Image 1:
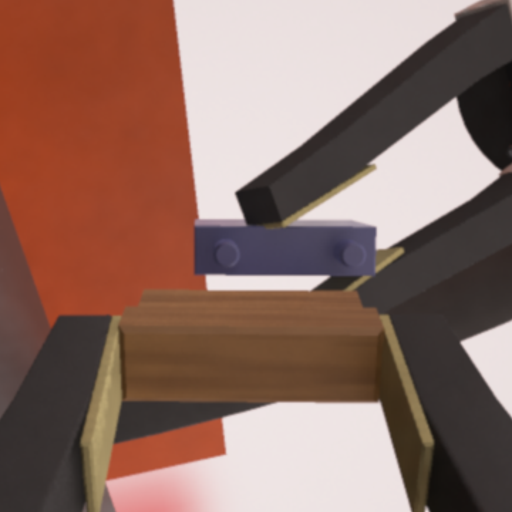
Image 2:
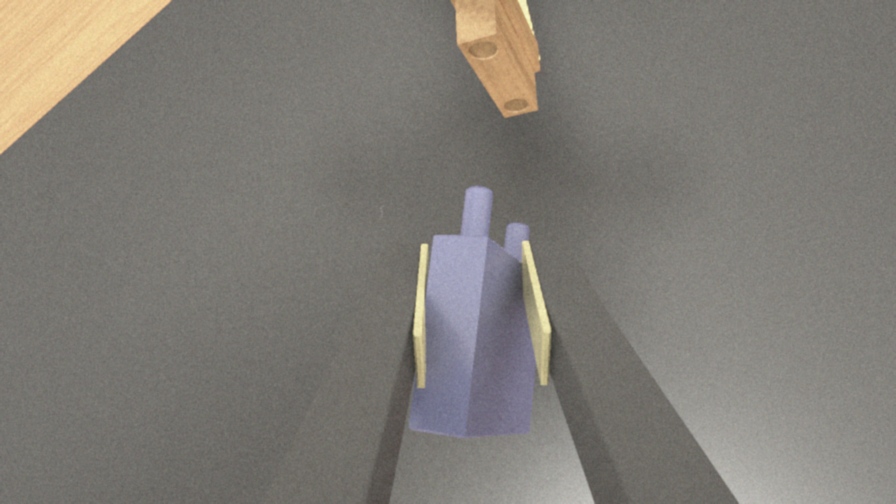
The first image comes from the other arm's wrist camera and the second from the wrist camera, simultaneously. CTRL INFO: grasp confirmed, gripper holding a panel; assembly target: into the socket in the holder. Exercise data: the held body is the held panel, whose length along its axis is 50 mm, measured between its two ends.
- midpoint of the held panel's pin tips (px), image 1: [290, 255]
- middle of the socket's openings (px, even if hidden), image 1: [249, 316]
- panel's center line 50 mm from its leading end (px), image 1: [272, 240]
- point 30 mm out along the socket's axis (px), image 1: [249, 269]
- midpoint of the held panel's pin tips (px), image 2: [500, 209]
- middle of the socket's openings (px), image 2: [501, 80]
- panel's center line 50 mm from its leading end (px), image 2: [476, 430]
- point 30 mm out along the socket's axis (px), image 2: [508, 184]
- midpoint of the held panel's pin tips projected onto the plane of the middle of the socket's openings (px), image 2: [491, 61]
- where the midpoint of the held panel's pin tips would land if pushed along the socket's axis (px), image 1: [300, 315]
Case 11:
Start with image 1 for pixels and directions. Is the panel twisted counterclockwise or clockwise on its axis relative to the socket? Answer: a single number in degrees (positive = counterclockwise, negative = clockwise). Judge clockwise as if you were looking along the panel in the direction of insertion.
0
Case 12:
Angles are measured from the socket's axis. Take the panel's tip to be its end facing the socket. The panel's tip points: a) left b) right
b
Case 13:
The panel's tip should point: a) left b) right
a
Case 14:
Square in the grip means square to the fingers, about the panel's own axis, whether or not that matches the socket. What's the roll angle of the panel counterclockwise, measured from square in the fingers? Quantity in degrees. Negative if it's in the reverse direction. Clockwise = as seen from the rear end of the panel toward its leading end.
22
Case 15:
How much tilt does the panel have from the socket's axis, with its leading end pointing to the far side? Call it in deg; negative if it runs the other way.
-11
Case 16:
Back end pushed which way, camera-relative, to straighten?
Toward the camera.
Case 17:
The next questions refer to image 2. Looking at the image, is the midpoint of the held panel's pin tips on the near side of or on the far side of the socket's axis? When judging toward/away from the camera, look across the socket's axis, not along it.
near side
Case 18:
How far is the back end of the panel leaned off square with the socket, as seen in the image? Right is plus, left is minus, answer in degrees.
-10°
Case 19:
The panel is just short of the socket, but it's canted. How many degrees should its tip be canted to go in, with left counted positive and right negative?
+10°
